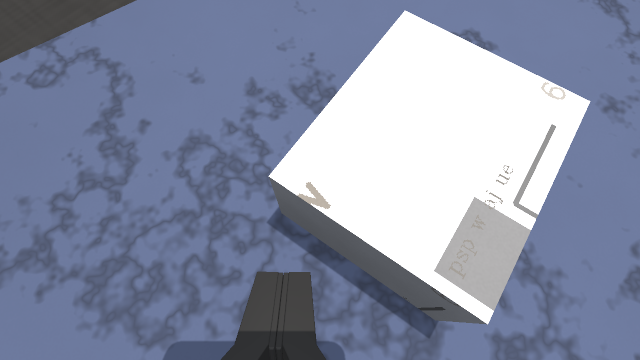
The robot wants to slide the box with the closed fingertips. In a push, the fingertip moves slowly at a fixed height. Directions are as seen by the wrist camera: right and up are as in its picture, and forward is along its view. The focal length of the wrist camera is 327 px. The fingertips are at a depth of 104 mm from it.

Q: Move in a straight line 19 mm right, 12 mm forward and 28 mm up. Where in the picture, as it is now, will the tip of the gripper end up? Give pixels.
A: (341, 196)

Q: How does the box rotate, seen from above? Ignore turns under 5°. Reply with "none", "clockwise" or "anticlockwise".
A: clockwise

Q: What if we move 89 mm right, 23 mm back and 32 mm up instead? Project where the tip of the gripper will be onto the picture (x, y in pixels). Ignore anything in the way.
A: (632, 187)

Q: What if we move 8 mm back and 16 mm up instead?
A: (281, 239)

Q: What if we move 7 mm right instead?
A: (308, 286)

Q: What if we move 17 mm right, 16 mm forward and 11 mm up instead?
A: (335, 241)
